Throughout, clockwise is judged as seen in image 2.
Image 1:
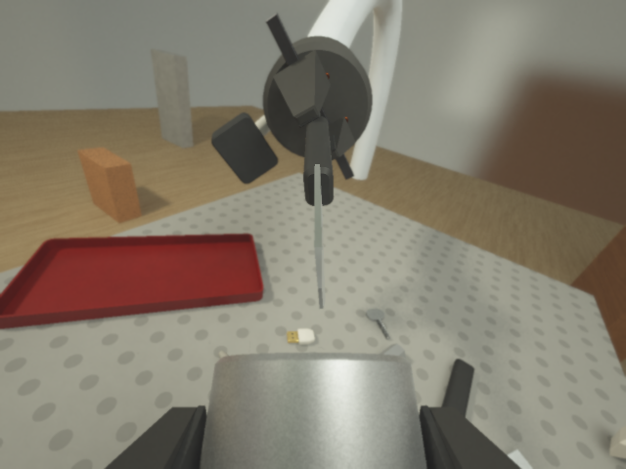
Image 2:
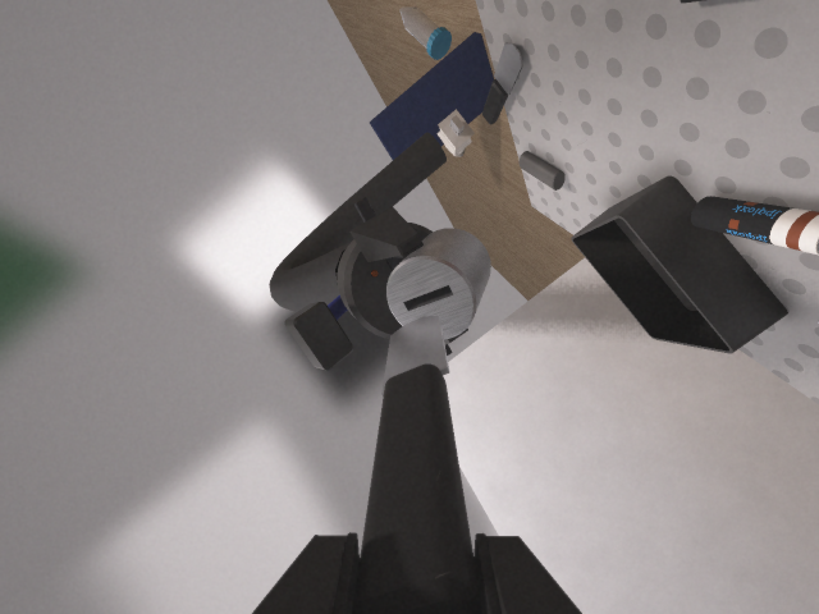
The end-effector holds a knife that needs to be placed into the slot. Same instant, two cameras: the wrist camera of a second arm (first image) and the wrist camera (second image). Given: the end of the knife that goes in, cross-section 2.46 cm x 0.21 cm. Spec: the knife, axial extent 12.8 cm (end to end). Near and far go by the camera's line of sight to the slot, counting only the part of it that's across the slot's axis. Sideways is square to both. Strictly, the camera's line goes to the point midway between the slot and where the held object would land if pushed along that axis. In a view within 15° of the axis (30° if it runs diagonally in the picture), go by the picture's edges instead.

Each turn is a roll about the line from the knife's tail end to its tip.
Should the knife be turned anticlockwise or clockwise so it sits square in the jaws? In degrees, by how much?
24.2 degrees clockwise
